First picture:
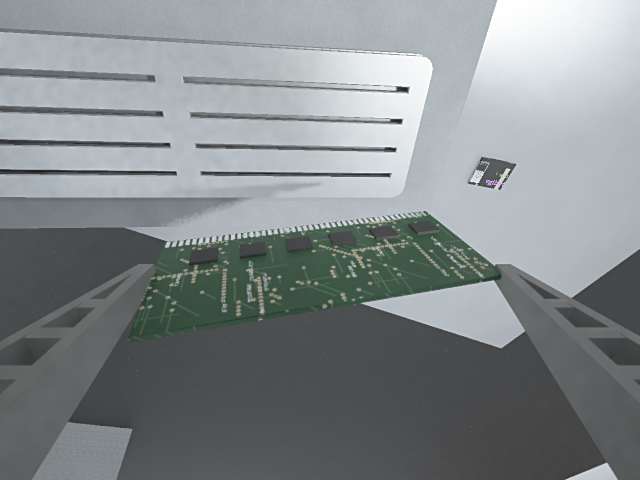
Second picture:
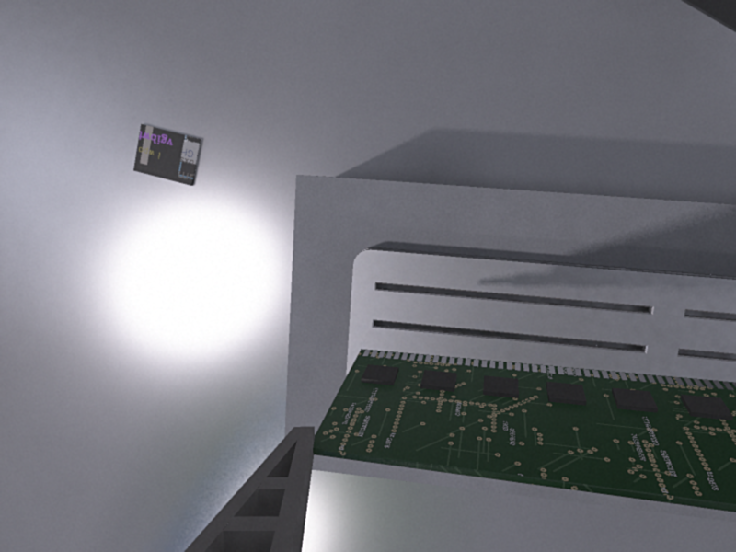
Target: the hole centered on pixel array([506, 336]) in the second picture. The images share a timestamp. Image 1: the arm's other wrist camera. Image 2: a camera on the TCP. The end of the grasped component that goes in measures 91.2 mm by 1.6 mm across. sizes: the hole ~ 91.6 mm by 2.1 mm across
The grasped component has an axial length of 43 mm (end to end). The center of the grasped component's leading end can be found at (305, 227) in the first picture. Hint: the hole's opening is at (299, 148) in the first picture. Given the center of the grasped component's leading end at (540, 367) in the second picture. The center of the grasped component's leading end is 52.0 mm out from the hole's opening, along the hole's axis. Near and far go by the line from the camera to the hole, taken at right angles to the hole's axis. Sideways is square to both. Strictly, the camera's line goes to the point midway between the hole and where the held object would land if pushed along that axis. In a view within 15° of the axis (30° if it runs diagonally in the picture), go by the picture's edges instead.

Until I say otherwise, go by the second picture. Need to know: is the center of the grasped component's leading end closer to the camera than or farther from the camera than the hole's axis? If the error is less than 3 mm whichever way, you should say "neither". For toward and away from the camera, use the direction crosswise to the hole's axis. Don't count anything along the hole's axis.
closer
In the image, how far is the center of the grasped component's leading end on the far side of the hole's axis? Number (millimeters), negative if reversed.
-5.4
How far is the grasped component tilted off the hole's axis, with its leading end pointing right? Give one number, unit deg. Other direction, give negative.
11
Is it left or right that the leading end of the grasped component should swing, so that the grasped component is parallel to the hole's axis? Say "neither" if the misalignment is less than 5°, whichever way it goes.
left
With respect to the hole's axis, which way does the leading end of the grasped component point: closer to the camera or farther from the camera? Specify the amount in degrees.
5° closer
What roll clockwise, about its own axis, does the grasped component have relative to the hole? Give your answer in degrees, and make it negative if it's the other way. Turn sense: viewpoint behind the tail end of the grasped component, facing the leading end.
-3
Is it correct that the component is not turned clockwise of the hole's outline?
Yes
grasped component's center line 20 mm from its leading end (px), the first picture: (317, 256)
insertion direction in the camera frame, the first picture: [-0.11, -0.62, 0.77]
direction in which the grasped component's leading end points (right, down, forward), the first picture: [-0.23, -0.47, 0.85]
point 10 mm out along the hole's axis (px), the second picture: (510, 344)
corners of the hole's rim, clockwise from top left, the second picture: (378, 321), (640, 345), (639, 351), (378, 326)
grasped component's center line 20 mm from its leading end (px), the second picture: (546, 412)
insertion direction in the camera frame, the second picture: [0.11, -0.16, 0.98]
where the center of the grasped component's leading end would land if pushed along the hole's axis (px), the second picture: (510, 316)
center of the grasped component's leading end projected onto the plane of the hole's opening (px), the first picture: (297, 162)
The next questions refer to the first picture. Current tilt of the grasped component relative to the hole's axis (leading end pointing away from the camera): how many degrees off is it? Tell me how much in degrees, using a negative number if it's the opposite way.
9
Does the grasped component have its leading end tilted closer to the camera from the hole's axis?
no
